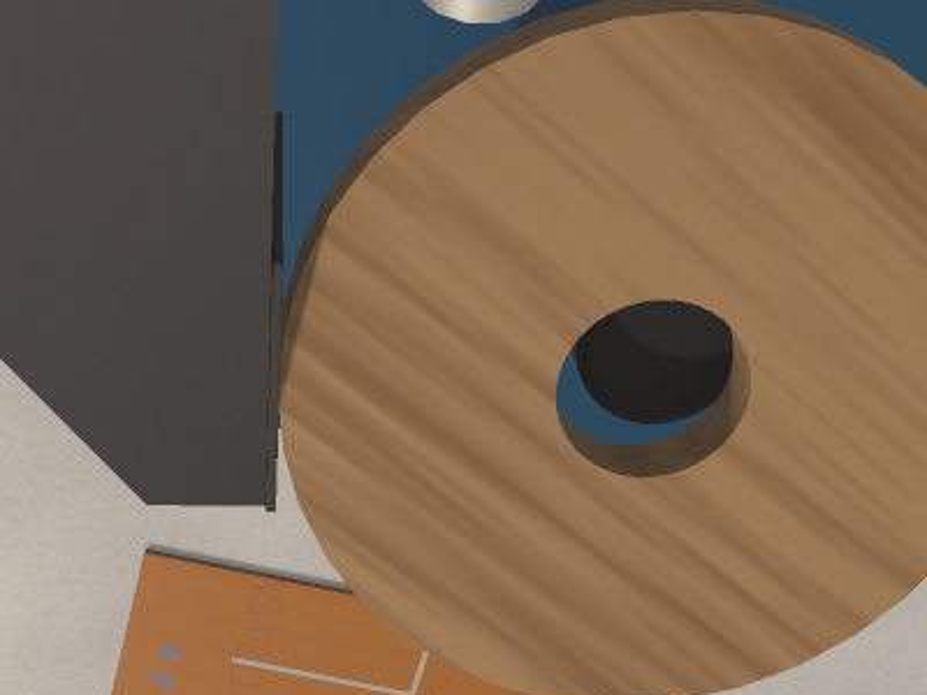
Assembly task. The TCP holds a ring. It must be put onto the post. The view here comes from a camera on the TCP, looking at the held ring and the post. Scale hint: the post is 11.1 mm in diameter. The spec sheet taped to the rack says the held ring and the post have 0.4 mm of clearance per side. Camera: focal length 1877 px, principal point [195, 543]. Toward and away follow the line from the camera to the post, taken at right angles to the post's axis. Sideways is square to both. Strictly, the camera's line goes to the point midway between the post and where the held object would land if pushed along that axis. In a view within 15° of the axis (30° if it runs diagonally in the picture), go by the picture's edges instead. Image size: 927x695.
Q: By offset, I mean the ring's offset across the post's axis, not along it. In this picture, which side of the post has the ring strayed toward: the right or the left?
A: It has strayed toward the left.
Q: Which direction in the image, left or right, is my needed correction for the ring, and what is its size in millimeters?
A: Right, 2 mm
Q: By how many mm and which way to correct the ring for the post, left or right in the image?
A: 2 mm right
